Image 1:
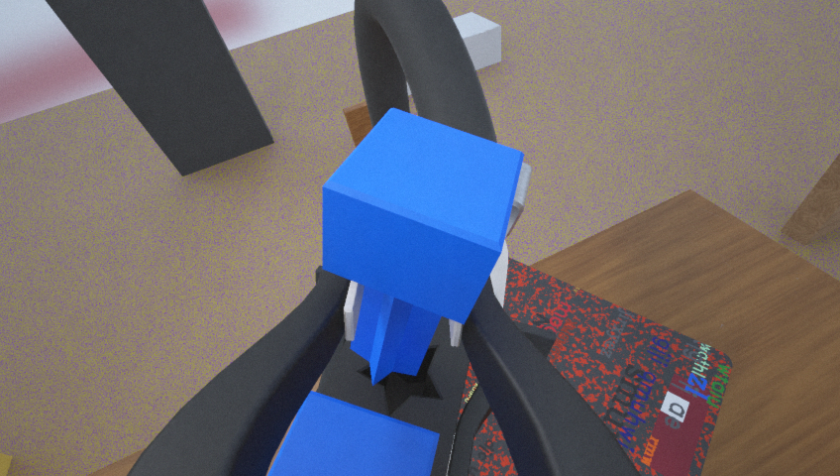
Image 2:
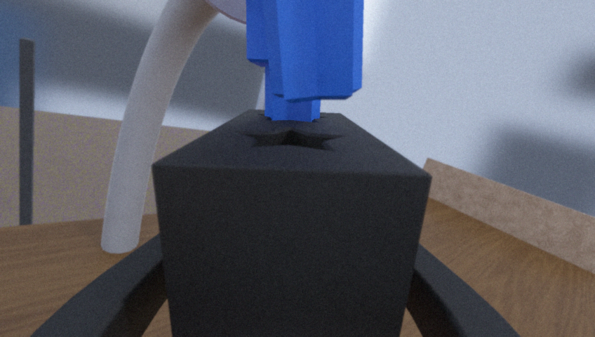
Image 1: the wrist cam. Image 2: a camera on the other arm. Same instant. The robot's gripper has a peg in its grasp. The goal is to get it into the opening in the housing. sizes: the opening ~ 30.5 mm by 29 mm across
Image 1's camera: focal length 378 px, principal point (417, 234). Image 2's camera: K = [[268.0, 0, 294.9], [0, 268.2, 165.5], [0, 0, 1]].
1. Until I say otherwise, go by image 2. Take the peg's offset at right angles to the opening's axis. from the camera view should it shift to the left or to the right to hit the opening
to the left
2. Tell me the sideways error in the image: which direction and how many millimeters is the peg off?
Right, 6.6 mm
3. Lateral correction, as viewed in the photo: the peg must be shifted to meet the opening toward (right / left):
Left
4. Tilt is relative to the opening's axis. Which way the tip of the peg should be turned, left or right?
It should be turned to the left.
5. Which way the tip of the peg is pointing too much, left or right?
It points too much to the right.
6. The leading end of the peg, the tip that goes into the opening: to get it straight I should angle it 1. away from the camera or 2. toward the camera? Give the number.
2
